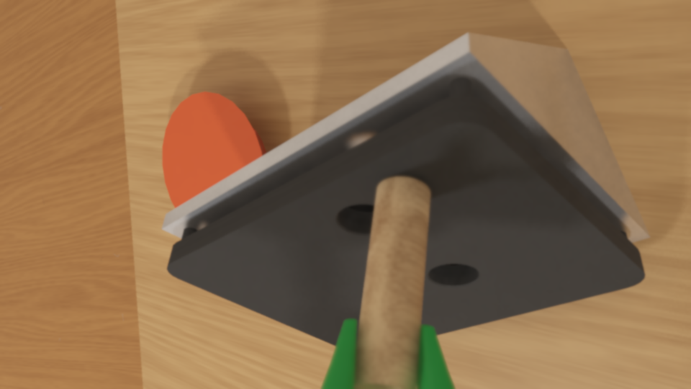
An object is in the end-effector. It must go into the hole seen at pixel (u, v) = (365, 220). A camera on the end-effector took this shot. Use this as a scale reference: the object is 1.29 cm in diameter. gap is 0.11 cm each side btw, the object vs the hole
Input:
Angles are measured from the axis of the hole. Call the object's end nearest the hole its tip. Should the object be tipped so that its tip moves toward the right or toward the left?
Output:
Its tip should move toward the left.
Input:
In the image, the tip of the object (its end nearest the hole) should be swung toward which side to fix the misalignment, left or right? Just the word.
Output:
left
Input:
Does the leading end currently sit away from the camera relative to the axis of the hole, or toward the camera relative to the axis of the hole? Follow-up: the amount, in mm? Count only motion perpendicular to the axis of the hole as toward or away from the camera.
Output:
toward, 14.9 mm
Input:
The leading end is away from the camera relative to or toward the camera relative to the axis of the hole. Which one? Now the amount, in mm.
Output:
toward, 14.9 mm
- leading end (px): [403, 192]
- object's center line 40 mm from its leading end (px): [386, 354]
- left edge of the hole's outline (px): [337, 219]
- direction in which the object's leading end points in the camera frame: [0.14, -0.83, 0.54]
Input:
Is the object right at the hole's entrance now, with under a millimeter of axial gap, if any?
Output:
yes
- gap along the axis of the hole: 0.6 mm
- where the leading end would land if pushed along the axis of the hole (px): [403, 190]
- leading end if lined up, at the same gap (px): [365, 222]
